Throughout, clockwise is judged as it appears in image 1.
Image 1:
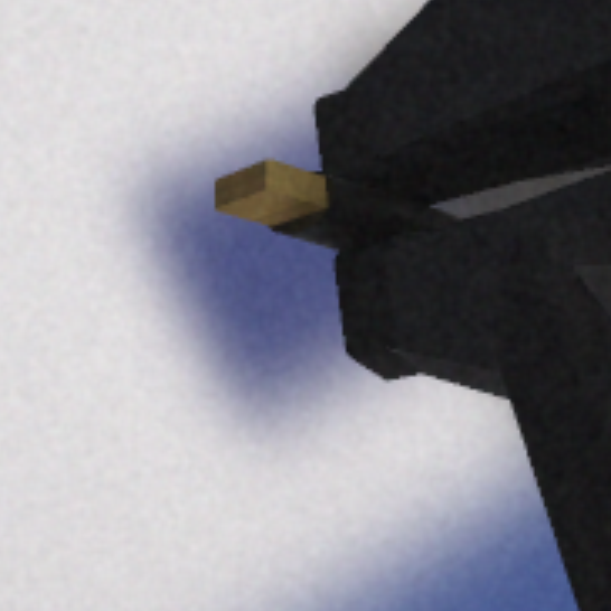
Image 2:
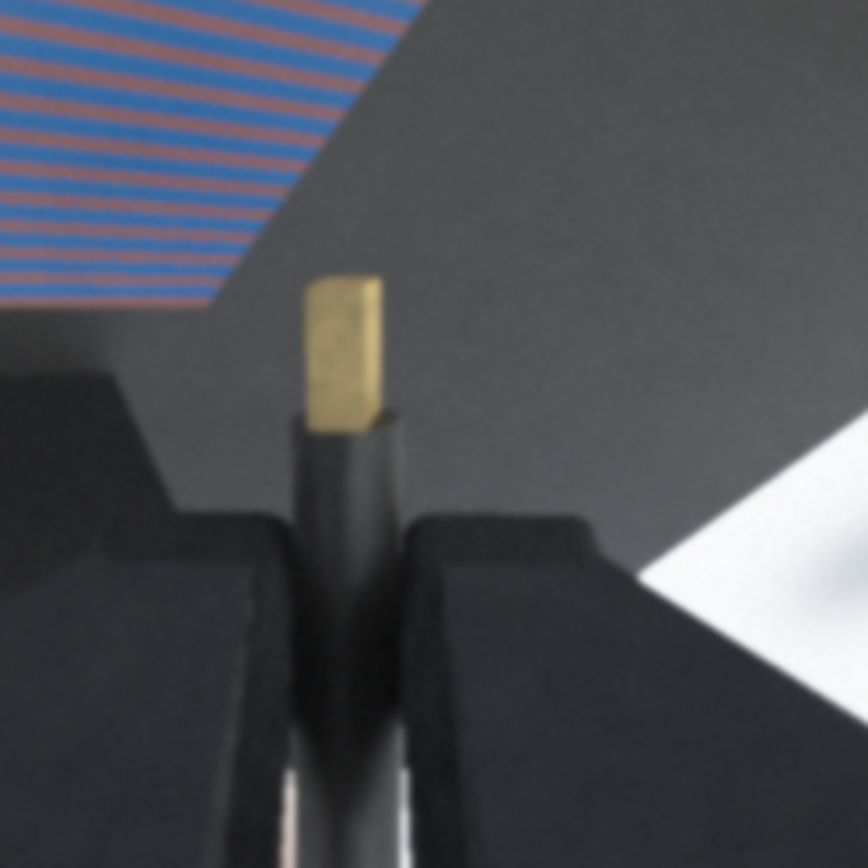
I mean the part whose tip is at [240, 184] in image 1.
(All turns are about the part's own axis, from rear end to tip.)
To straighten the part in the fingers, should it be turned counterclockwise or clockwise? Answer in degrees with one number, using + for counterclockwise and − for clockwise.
7
